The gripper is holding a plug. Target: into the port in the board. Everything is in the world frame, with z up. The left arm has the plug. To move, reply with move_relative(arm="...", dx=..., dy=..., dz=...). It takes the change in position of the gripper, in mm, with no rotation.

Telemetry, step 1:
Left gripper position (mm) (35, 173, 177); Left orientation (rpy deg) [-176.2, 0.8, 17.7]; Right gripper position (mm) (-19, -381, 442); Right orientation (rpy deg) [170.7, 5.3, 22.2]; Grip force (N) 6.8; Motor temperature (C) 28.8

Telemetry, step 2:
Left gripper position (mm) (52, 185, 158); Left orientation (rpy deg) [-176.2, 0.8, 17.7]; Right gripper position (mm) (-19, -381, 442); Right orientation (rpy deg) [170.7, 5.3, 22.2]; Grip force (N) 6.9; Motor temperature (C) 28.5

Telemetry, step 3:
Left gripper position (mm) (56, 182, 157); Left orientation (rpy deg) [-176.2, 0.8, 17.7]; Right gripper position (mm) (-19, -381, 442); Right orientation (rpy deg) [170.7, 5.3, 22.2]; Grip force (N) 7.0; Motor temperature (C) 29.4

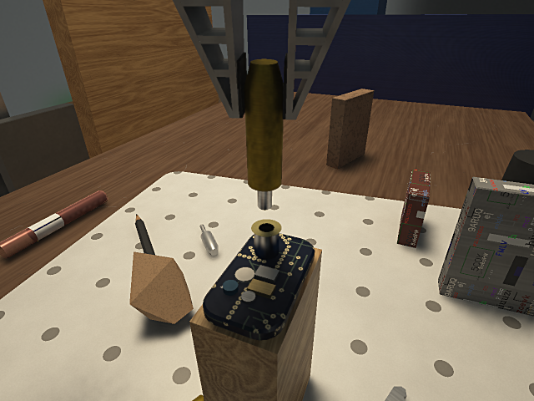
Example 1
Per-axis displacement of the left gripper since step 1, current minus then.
(21, 9, -20)

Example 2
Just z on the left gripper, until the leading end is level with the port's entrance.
move_relative(arm="left", dx=0, dy=0, dz=-10)
